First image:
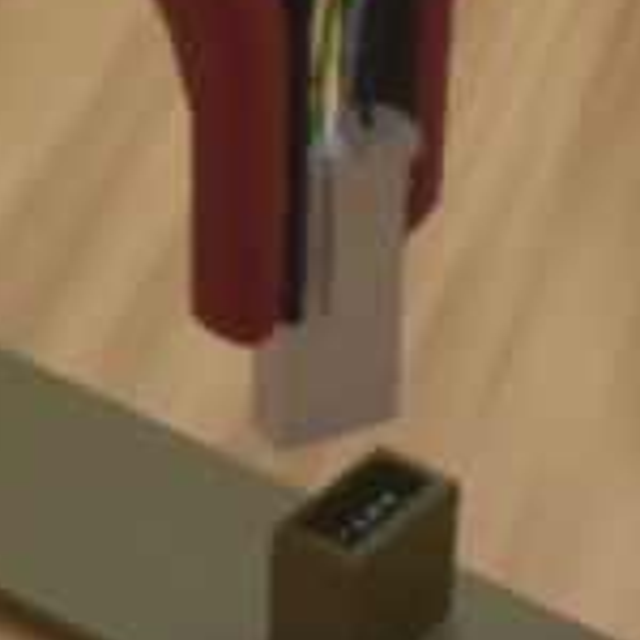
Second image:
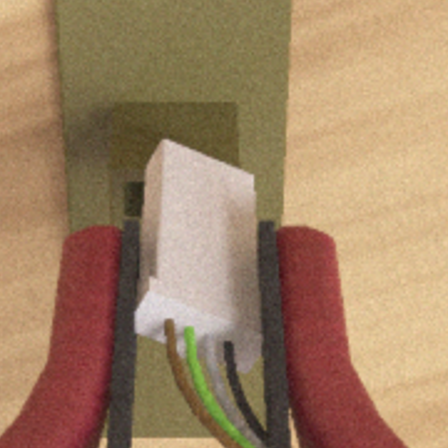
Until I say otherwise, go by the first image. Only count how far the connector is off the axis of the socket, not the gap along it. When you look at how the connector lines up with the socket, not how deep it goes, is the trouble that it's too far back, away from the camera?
Yes

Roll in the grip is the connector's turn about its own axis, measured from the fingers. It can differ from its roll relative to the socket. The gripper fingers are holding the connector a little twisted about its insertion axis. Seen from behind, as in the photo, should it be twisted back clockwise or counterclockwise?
Counterclockwise

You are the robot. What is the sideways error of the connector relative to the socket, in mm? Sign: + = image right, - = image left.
-3.5 mm

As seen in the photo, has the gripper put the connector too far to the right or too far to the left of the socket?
It has put it too far to the left.

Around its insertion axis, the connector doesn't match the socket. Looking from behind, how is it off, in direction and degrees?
Clockwise by 26°

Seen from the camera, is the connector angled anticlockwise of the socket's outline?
No

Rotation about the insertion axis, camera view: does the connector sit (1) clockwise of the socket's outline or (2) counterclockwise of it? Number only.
1
